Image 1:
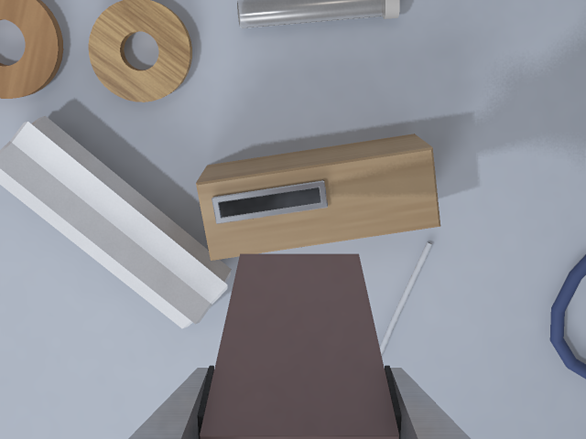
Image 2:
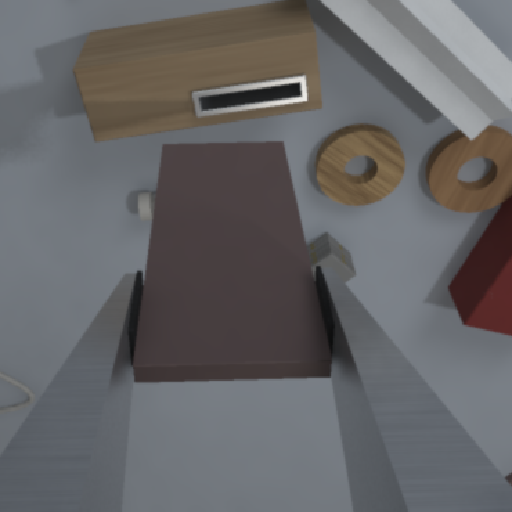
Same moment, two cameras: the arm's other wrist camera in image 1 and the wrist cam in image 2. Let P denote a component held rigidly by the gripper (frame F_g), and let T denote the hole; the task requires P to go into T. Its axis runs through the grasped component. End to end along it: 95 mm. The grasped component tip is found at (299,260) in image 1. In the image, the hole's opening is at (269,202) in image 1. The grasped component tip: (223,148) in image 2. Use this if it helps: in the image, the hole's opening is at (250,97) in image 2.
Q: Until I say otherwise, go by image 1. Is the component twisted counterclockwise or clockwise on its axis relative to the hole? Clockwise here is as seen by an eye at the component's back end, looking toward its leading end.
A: clockwise
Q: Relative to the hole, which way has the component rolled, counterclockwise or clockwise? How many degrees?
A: clockwise, 8°
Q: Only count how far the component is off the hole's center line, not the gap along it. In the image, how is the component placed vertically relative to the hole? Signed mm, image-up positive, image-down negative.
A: -7 mm
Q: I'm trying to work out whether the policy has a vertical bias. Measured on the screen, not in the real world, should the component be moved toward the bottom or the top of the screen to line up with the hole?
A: Top
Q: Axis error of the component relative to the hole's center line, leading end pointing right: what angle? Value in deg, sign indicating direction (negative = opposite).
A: 1
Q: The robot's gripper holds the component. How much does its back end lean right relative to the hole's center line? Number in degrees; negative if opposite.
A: -1
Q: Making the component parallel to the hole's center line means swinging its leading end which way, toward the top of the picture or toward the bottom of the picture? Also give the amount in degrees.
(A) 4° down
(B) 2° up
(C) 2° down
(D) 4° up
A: A
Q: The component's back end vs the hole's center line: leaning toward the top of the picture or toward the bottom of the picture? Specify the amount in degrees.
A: down, 4°
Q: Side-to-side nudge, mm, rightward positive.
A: -10 mm
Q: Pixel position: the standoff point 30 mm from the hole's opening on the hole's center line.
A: (268,222)
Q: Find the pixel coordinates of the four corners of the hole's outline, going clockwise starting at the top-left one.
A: (218,202), (319,187), (321,202), (221,217)
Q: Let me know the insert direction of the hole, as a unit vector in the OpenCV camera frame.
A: [-0.02, -0.25, 0.97]
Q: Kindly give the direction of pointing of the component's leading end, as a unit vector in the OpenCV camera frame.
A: [0.00, -0.32, 0.95]
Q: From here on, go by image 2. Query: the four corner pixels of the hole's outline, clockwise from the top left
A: (198,97), (300,82), (301,96), (201,111)
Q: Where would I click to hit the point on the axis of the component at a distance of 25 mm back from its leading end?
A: (224,188)
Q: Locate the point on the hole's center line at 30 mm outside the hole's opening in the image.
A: (253,135)
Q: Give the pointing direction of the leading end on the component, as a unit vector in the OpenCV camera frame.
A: [-0.02, -0.50, 0.87]
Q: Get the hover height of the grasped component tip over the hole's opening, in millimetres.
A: 51 mm
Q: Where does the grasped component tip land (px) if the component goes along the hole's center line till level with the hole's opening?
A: (222,80)
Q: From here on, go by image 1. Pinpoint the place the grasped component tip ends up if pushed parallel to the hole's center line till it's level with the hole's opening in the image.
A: (297,220)
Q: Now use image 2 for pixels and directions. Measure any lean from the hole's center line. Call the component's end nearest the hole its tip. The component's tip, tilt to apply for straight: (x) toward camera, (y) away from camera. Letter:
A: x
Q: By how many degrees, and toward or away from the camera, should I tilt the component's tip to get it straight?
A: 4 degrees, toward the camera.
